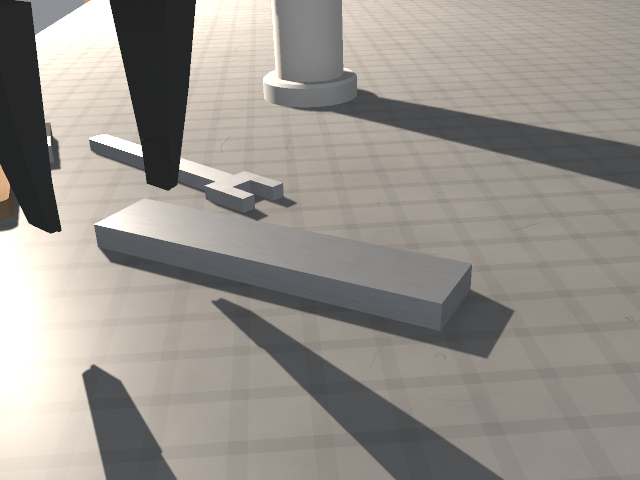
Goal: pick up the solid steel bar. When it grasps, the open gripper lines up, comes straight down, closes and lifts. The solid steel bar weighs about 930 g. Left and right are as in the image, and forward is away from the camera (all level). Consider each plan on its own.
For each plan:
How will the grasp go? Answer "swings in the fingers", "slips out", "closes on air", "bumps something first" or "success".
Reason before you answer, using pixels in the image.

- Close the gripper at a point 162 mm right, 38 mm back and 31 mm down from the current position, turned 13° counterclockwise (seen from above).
Open fingertips: [420, 320] and [464, 261]
Their height above the table: 8 mm
Way in: clear.
The fingers overlap it by 5 mm from their tips.
Width at the pads: 41 mm
Once gripped, the pads press on it head-on.
Weight: about 930 g
Center of mass: [269, 254], 95 mm horizontally from the middle of where it's gripped
That's more twist than the pads can resist.
Answer: swings in the fingers

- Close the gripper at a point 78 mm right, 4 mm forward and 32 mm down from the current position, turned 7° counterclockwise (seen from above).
Open fingertips: [231, 281] and [302, 234]
Their height above the table: 7 mm
Way in: clear.
The fingers overlap it by 7 mm from their tips.
Width at the pads: 43 mm
Once gripped, the pads press on it about 5° from head-on.
Weight: about 930 g
Center of mass: [269, 254], 1 mm horizontally from the middle of where it's gripped
The pads can hold that.
Answer: success
